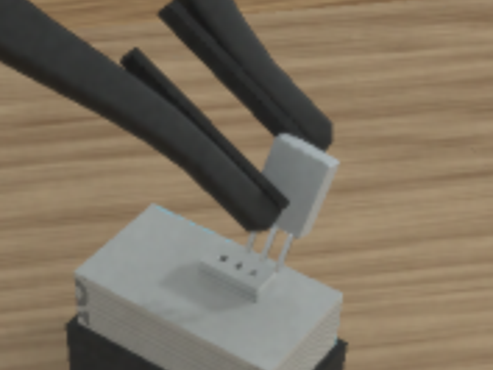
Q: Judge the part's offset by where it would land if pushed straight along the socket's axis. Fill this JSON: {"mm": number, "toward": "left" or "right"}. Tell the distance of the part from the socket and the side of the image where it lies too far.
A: {"mm": 4.5, "toward": "right"}

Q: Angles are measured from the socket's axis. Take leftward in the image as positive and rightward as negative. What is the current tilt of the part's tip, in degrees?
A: 16.0°

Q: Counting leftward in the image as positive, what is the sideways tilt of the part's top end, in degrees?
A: -16.0°

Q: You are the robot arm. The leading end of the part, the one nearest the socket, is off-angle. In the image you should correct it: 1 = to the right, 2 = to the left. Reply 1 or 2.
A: 1

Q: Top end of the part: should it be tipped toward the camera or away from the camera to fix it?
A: toward

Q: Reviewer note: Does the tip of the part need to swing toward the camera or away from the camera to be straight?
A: The tip needs to swing 13.8° away from the camera.

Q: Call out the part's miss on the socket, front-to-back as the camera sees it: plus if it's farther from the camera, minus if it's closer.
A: -2.9 mm

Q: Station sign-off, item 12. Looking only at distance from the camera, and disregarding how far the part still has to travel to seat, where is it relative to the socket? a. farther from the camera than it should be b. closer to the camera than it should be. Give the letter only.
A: b

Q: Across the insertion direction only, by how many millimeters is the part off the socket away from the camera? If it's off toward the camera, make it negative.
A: -2.9 mm
